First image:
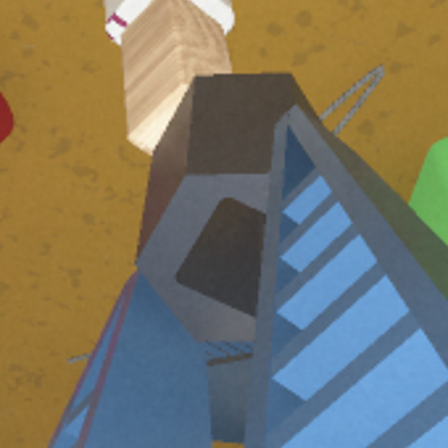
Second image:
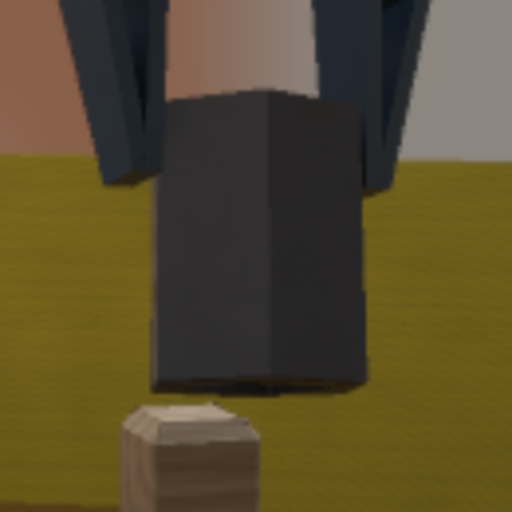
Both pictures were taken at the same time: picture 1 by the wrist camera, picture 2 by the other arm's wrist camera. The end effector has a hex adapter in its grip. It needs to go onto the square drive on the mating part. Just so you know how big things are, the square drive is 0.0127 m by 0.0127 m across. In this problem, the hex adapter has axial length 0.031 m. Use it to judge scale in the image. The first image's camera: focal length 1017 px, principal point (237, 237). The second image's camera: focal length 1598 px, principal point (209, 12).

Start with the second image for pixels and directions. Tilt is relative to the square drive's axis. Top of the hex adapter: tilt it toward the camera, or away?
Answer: Toward
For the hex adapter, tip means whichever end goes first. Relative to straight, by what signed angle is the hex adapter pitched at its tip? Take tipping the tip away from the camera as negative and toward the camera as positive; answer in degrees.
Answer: +14°
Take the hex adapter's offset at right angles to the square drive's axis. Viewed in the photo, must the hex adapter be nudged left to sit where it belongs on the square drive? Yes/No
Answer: Yes
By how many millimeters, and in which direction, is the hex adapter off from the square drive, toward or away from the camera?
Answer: 3 mm toward the camera
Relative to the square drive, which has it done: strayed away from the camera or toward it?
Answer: toward
